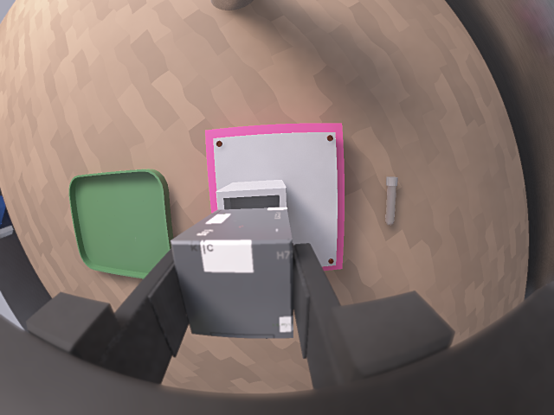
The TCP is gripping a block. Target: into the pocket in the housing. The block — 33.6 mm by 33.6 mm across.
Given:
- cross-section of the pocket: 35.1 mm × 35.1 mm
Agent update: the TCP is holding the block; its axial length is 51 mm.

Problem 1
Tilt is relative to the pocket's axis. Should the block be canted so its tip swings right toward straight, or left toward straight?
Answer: Left
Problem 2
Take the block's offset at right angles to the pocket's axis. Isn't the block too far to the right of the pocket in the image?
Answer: Yes
